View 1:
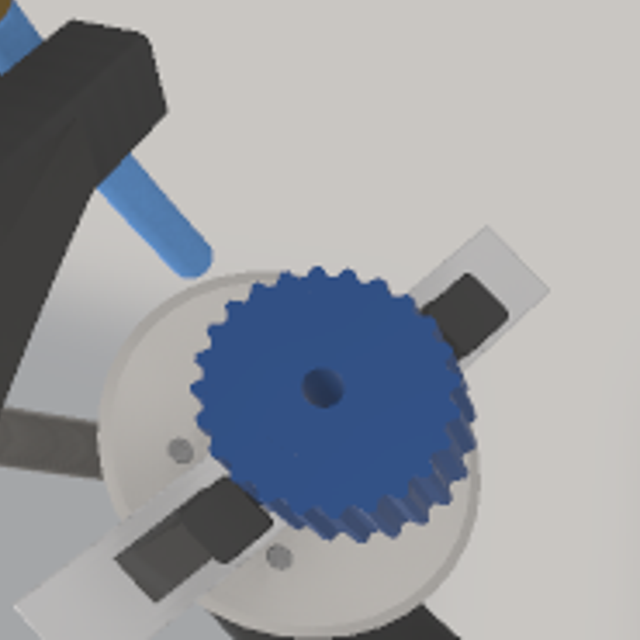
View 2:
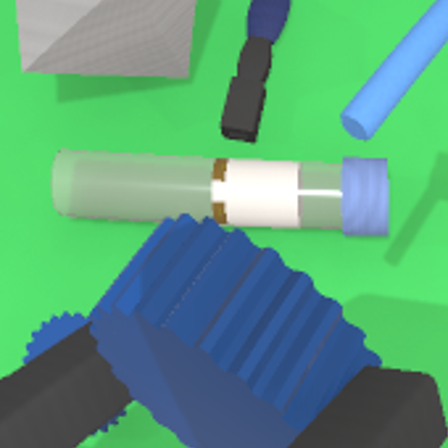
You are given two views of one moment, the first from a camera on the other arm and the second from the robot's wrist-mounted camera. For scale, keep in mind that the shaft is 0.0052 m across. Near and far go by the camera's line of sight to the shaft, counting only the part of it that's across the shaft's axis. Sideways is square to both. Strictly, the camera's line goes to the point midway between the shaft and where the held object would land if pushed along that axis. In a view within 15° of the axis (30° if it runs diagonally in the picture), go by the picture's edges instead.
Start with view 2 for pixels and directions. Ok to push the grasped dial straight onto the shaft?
Not yet. Swing the grasped dial's back end 8° away from the camera, pivoting on its leading end. Move the grasped dial 5.1 mm left and 4.9 mm towards the camera. Then push it straight on.
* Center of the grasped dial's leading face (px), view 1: [323, 387]
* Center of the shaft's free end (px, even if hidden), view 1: [194, 260]
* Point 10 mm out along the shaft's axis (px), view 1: [231, 298]
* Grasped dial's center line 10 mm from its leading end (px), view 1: [341, 413]
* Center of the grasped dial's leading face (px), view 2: [265, 323]
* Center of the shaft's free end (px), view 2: [354, 128]
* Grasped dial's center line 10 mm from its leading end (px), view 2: [225, 388]
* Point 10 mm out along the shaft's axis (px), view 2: [312, 183]
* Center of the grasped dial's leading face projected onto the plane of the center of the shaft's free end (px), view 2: [372, 167]
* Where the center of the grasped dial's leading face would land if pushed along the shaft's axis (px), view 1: [232, 300]
